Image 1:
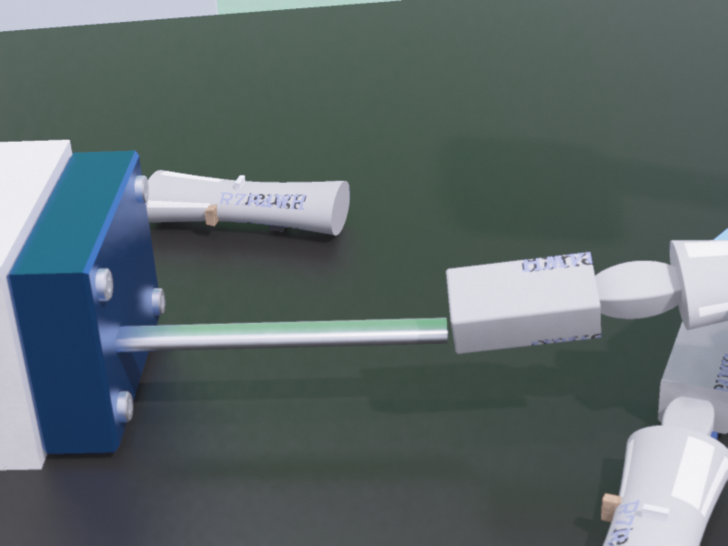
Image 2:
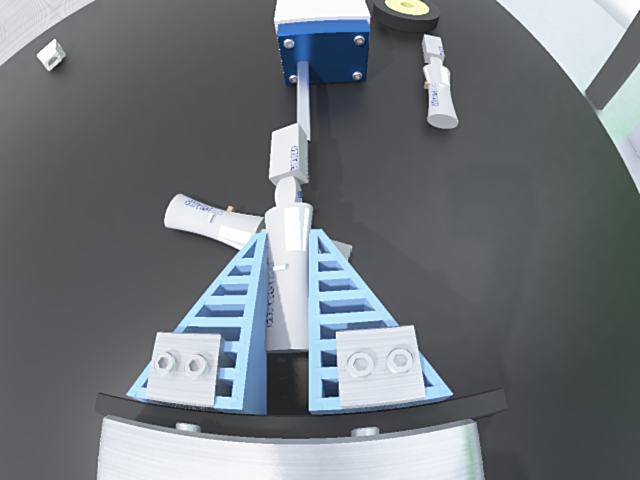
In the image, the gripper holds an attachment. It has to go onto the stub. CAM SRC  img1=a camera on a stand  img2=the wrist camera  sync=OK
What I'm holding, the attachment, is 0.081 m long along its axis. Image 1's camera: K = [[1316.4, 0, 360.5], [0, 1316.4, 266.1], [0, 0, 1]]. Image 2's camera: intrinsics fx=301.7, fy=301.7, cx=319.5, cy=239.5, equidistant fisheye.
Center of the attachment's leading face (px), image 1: (451, 311)
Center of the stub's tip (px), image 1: (446, 330)
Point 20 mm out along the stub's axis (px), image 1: (565, 327)
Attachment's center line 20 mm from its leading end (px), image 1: (573, 297)
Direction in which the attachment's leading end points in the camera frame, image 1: [-0.99, 0.12, 0.09]
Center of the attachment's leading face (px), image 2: (289, 134)
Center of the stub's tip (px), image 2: (303, 142)
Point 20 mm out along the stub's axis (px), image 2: (304, 182)
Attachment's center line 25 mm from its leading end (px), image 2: (288, 183)
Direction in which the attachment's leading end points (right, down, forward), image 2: [-0.05, -0.90, 0.44]
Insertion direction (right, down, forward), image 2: [-0.04, -0.94, 0.35]
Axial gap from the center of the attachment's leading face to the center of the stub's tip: 1 mm
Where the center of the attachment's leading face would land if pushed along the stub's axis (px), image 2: (289, 132)
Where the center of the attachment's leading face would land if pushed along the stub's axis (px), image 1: (446, 311)
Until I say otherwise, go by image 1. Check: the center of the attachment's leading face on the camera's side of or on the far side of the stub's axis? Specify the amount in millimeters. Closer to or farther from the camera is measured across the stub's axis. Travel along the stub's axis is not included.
8 mm to the camera's side
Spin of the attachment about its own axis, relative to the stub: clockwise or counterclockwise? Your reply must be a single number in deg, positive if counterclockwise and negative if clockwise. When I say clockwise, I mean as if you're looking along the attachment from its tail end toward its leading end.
+19
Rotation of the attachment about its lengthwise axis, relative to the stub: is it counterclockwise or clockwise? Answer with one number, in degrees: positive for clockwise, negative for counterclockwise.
-19
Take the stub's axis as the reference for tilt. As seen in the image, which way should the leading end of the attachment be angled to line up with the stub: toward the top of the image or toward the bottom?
top
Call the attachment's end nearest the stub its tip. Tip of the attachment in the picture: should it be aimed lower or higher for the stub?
higher
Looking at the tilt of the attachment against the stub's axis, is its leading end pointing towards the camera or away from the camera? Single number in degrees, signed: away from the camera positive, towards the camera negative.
+3
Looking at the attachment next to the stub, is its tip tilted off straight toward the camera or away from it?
Its tip is tilted off away from the camera.
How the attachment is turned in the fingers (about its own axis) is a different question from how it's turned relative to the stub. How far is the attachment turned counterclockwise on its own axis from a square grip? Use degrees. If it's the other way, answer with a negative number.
+19
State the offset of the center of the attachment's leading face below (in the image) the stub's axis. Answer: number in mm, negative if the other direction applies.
-3
